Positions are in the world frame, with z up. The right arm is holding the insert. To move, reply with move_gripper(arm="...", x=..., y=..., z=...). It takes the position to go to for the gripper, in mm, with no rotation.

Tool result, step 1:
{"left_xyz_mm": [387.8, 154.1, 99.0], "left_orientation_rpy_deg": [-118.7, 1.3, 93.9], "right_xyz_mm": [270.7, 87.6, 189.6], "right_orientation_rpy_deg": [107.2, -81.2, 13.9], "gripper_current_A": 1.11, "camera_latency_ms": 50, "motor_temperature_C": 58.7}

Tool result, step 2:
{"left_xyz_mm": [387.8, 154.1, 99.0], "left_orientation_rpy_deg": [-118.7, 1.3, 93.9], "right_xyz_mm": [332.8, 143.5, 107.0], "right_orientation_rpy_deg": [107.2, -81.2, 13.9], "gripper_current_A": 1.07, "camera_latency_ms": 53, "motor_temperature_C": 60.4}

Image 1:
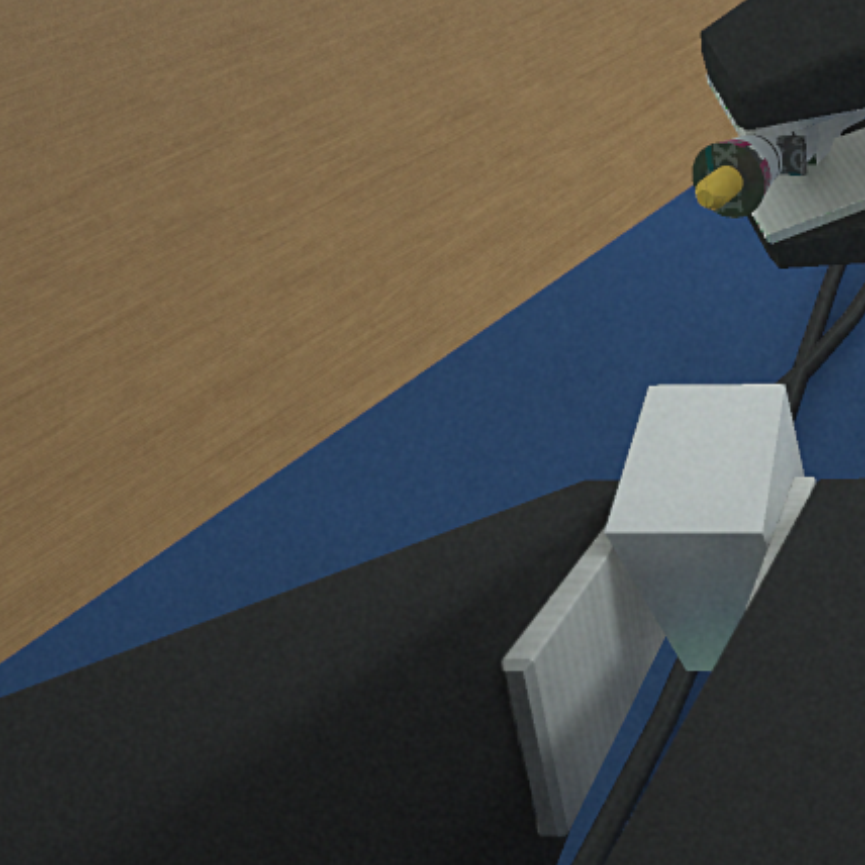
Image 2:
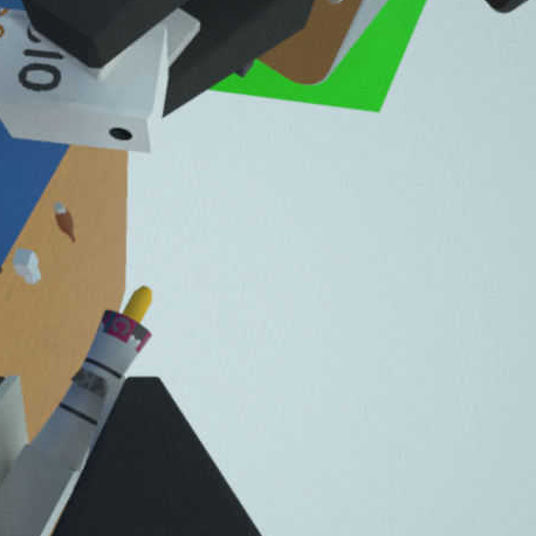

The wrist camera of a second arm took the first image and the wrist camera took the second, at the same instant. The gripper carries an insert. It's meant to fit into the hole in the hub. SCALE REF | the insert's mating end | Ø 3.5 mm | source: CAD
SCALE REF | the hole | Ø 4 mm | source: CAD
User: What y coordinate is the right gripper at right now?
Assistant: 143.5 mm
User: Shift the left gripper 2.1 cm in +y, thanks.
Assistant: move_gripper(arm="left", x=387.8, y=175.1, z=99.0)
